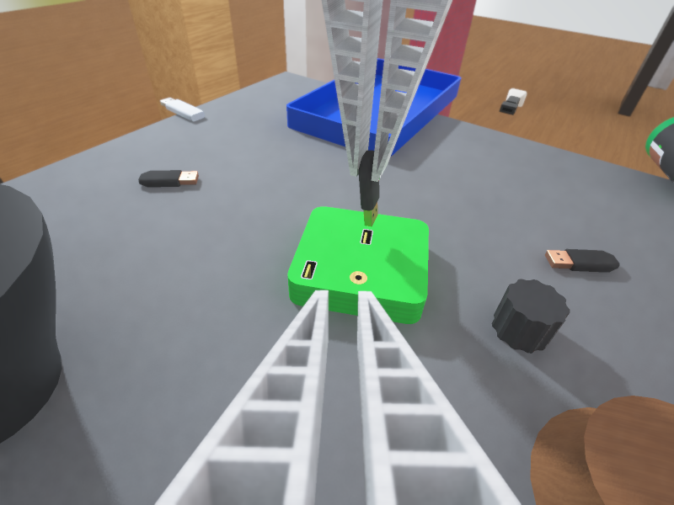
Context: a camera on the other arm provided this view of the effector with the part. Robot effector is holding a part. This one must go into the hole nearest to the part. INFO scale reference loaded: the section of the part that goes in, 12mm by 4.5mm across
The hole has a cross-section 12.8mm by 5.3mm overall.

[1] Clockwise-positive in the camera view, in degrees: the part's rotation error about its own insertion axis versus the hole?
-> 10.7°
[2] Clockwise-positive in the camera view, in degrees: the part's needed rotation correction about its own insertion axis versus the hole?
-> -10.7°
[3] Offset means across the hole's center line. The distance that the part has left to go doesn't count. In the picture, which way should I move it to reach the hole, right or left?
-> left
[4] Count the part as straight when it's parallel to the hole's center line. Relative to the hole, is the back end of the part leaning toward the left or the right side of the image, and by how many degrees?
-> Toward the left side, 7.9 degrees
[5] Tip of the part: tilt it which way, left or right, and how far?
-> 7.9° to the left
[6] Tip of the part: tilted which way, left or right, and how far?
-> 7.9° to the right
